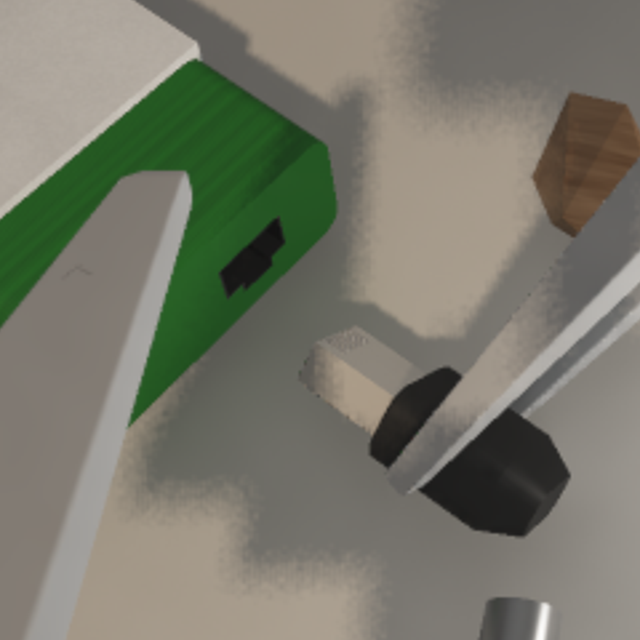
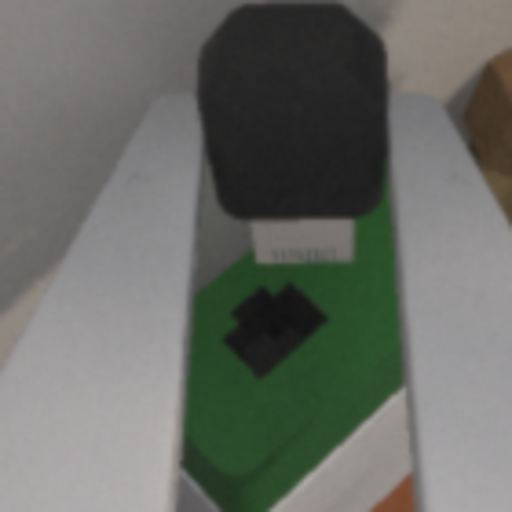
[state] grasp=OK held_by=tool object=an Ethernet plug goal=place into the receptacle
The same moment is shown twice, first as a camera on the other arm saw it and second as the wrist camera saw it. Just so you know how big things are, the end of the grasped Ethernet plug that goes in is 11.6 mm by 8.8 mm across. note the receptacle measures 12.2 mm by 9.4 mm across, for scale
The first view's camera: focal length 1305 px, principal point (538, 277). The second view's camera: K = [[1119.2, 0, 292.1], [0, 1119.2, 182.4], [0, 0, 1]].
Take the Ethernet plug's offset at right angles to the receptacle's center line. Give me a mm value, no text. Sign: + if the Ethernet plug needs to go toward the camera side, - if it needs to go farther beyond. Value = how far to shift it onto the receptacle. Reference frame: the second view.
3.4
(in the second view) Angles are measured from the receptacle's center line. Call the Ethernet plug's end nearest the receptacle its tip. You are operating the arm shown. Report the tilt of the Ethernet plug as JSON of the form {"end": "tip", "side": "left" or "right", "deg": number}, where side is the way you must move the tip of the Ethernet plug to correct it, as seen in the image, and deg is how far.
{"end": "tip", "side": "left", "deg": 3}
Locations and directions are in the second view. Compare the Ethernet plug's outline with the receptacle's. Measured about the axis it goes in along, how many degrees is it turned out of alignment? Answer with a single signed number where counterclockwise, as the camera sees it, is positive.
-43 degrees
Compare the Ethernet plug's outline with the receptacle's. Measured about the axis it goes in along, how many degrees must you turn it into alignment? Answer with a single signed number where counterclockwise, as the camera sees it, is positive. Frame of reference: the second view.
+43 degrees
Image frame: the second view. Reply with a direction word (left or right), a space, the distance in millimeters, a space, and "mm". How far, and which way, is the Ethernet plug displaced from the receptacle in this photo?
right 3.9 mm
